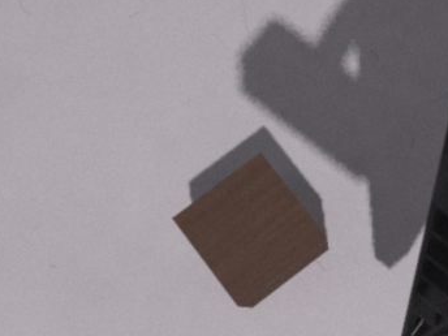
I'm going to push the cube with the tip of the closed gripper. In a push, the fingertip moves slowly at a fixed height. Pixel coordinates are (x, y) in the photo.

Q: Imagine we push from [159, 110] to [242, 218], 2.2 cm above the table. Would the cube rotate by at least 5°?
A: No.
